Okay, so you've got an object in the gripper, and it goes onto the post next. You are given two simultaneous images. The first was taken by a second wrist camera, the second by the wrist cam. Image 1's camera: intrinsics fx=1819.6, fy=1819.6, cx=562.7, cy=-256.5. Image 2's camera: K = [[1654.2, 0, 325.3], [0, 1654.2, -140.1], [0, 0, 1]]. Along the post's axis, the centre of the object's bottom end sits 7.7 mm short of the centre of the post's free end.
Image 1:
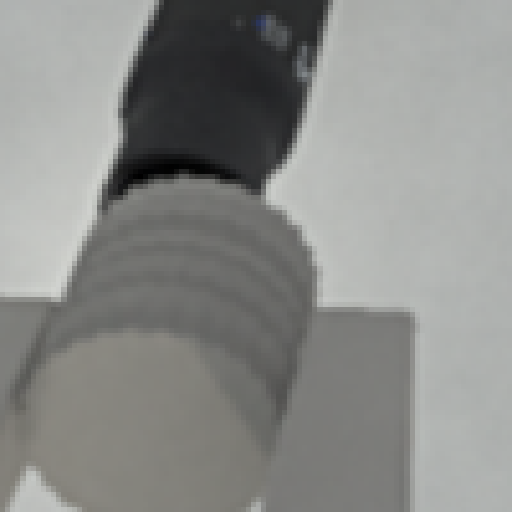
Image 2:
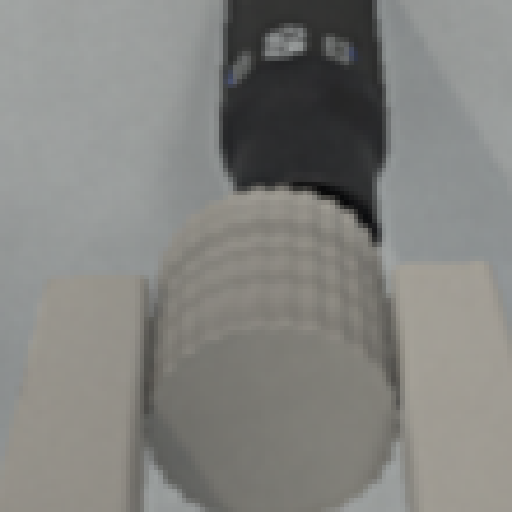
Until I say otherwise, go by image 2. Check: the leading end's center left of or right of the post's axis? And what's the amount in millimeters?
Left, 4 mm
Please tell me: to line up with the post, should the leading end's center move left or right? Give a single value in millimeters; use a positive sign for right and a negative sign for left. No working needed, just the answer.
4
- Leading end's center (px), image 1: (200, 275)
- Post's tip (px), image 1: (177, 216)
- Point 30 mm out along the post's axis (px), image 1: (105, 438)
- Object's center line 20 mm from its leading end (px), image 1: (152, 433)
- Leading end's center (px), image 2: (271, 283)
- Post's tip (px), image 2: (306, 240)
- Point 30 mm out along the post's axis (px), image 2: (311, 457)
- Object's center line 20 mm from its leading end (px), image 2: (273, 425)
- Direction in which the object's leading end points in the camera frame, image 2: [-0.04, -0.40, 0.92]
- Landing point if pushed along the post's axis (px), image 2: (271, 234)
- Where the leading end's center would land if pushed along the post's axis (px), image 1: (214, 225)
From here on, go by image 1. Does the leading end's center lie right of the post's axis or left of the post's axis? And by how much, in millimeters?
Right, 4 mm
